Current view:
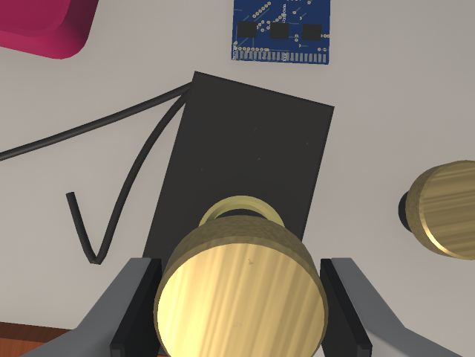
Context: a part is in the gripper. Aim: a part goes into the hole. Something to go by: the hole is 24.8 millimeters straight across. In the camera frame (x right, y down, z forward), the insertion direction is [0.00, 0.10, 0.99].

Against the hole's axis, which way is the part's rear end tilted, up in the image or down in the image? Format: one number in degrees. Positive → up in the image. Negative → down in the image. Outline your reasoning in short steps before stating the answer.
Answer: Leading end at (240, 243)
30 mm back along its center line: (240, 306)
If it were straight, that would be at (241, 253)
The difference has a component of 53.8 px down in the image
At about 5.11 px/mm, that's 53.8 / 5.11 = 10.5 mm
Its rear end leans asin(10.5 / 30) = 20° that way, so its leading end points up in the image
Answer: -20
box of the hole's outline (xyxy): [200, 200, 282, 283]
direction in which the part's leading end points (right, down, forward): [0.00, -0.25, 0.97]
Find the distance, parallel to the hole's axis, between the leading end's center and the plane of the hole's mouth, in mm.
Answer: Hard to tell from nearly end-on: probably 3 to 16 mm. A look from the side would settle it.
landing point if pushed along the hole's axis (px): (240, 241)
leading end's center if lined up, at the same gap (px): (241, 243)
